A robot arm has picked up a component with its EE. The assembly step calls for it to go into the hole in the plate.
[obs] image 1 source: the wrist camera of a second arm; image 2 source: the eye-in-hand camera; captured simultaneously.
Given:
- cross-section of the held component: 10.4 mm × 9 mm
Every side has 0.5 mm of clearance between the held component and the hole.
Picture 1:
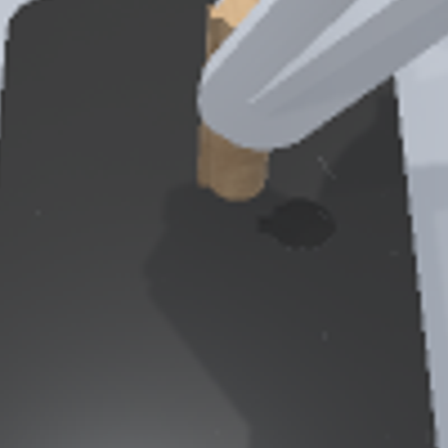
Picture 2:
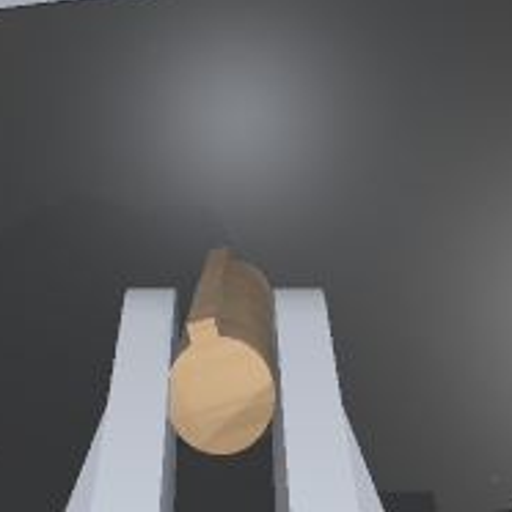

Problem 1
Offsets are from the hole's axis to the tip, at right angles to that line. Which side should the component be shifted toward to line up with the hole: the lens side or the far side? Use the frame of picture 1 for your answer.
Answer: the lens side
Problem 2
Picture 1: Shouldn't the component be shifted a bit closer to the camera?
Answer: Yes
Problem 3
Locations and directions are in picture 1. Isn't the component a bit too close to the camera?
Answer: No
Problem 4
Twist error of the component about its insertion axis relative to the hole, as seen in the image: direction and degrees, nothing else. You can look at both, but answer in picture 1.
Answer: counterclockwise 9°
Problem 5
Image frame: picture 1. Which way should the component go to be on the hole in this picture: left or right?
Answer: right
